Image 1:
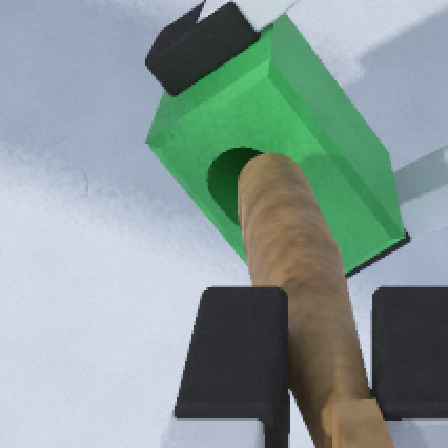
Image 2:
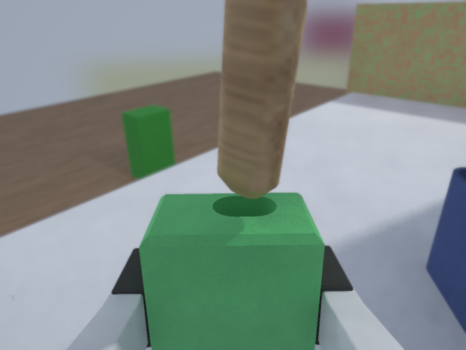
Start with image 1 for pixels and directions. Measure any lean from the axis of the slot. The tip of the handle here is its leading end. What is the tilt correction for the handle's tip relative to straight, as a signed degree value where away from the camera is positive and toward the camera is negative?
-10.7°

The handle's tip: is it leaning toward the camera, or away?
away

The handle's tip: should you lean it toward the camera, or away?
toward

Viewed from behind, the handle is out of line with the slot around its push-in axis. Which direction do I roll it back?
Counterclockwise

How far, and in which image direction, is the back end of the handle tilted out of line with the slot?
6.0° to the right

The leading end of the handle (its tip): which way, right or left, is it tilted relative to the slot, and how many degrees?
Left, 6.0°

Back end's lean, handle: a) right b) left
a

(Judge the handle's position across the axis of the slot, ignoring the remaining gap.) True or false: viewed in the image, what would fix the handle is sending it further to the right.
False

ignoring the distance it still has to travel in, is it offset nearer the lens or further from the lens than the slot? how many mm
nearer the lens, 3.3 mm

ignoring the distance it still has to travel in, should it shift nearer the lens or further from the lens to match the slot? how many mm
further from the lens, 3.3 mm

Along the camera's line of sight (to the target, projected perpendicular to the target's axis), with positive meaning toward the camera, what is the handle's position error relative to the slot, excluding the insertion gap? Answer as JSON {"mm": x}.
{"mm": 3.3}
